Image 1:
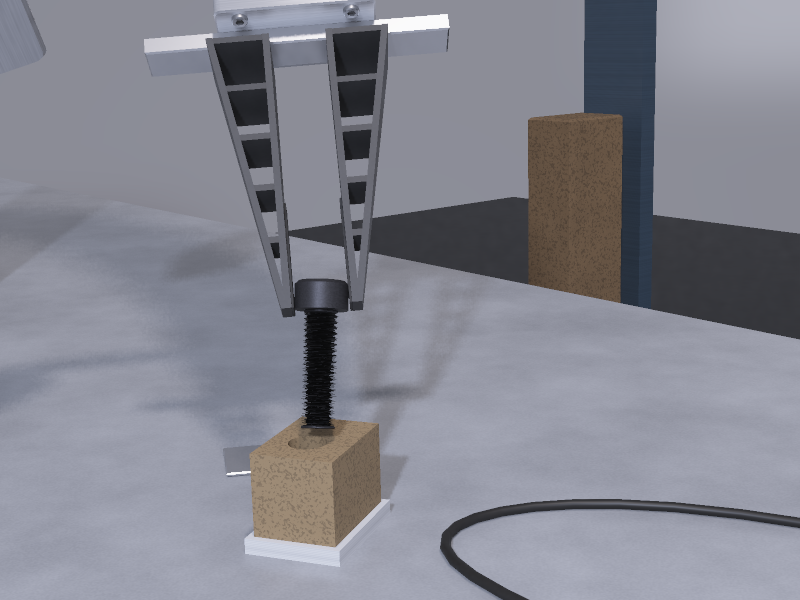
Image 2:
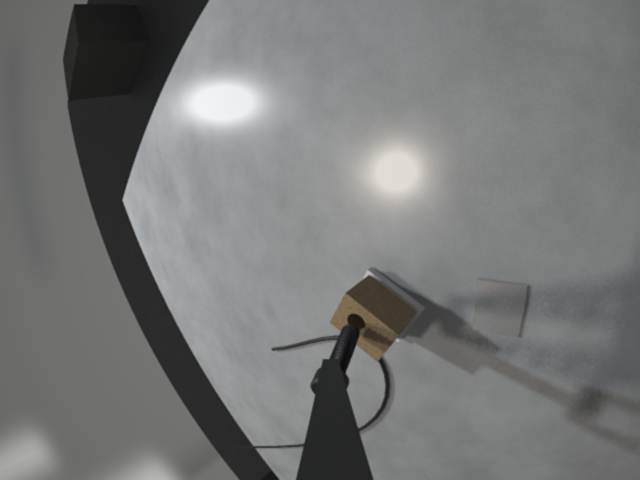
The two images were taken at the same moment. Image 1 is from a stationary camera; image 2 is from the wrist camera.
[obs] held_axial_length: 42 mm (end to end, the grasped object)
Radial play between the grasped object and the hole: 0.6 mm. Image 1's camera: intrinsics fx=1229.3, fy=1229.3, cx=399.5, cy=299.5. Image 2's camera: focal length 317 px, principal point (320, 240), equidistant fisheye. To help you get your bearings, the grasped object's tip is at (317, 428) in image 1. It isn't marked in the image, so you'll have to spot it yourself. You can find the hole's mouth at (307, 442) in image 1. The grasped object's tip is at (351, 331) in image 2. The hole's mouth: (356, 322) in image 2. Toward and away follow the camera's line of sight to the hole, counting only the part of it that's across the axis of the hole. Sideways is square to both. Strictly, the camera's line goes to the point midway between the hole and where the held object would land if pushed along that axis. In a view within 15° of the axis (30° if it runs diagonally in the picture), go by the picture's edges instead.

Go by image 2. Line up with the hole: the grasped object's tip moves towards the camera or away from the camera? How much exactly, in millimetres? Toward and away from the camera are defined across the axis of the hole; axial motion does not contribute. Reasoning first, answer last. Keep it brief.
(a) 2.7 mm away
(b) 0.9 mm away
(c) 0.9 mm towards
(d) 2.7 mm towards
Image 2: tip at (351, 331), hole at (356, 322)
Image 1: tip at (317, 428), hole at (307, 442)
Let g be the gap along the axis, d the offset away from image 2's camera, and s the offset downward in image 2
s ≈ 1.4 mm
In image 2 it looks 4.8 mm out along the axis: 0.71 g + 0.7 d = 4.8
In image 1 it looks 3.7 mm out along the axis: 0.94 g - 0.19 d + 0.27 s = 3.7
Solving: g = 4.1 mm, d = 2.7 mm
So: d
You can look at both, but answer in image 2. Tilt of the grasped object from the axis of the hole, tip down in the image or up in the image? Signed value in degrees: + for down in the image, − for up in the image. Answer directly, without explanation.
-18
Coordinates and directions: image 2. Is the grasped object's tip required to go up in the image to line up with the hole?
yes
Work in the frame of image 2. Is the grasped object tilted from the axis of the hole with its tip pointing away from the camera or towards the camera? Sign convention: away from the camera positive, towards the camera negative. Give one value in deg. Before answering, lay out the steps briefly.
Tip at (351, 331)
20 mm back along its center line: (340, 357)
If it were straight, that would be at (328, 351)
The difference has a component of 3.3 px towards the camera
At about 1.3 px/mm, that's 3.3 / 1.3 = 2.5 mm
Its back end leans asin(2.5 / 20) = 7° that way, so its tip points away from the camera
So: 7
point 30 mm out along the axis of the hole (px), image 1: (303, 339)
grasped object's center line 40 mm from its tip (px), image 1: (321, 287)
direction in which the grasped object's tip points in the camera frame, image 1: [-0.02, 0.99, -0.11]
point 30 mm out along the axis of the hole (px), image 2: (321, 353)
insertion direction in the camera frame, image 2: [0.61, -0.29, 0.74]
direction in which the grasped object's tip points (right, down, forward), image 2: [0.32, -0.40, 0.86]
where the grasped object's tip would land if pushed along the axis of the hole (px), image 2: (355, 327)
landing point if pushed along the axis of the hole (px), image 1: (318, 442)
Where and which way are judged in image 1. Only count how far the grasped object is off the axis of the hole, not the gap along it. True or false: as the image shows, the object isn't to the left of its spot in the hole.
True
